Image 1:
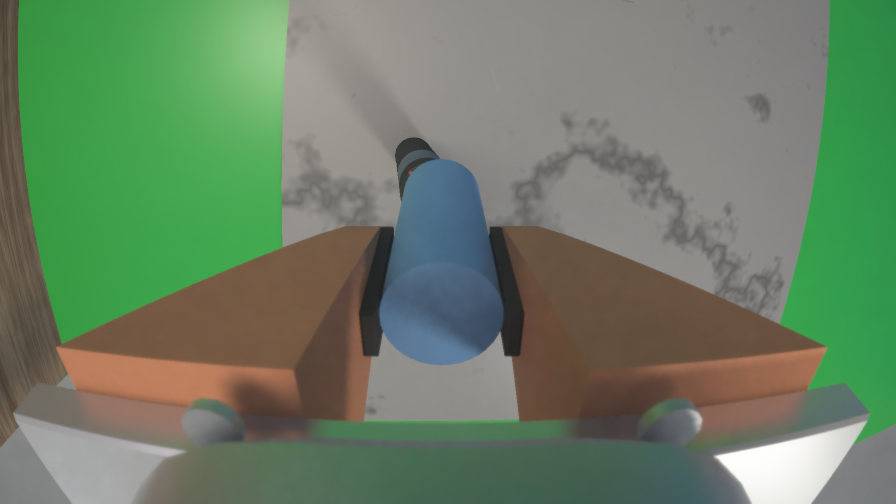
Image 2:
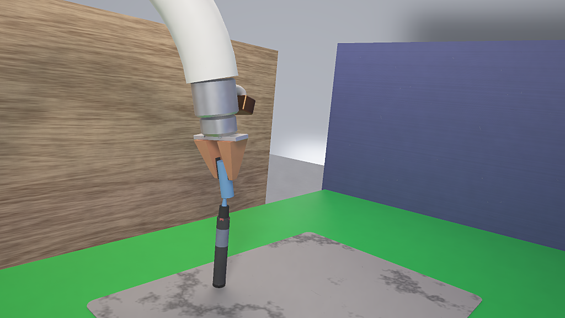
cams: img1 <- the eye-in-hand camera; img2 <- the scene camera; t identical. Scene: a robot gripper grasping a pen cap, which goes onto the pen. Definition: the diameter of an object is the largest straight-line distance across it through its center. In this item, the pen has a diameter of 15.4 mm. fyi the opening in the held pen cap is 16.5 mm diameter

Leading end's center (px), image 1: (441, 195)
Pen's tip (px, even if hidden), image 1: (440, 215)
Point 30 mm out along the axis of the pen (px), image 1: (455, 251)
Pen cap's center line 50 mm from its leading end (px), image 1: (441, 306)
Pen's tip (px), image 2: (224, 198)
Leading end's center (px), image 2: (227, 196)
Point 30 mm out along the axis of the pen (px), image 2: (226, 177)
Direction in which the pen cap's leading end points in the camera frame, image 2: [0.09, 0.97, 0.21]
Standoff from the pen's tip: 2 mm
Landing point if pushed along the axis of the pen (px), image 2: (227, 197)
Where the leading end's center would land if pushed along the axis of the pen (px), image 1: (440, 193)
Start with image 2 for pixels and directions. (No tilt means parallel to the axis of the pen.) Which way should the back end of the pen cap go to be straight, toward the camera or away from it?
Away from the camera, by 2°.
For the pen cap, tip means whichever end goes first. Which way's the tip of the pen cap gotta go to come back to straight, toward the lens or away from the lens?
Toward
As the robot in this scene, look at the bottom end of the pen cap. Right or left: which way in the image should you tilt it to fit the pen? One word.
left
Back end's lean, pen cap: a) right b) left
b
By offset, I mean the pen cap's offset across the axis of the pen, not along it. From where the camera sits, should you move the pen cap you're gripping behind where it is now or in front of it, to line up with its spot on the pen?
In front
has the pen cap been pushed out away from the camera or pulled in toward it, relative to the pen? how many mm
pushed out away from the camera, 4 mm
